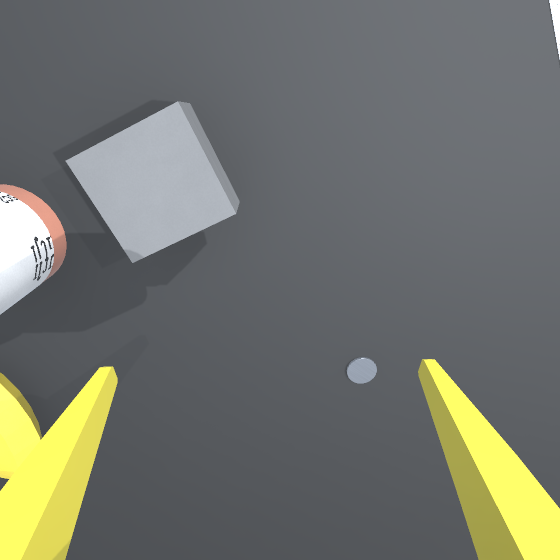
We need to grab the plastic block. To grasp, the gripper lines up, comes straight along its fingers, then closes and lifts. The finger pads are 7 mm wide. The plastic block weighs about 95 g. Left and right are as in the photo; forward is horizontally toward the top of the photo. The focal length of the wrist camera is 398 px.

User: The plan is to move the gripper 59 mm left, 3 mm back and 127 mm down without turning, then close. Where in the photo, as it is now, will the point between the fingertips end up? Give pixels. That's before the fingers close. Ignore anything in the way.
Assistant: [163, 245]

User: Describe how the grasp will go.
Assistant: It slips out as the fingers close.

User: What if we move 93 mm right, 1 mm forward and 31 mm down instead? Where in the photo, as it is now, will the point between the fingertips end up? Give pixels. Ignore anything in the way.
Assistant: [526, 311]

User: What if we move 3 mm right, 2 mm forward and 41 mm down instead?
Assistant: [277, 300]
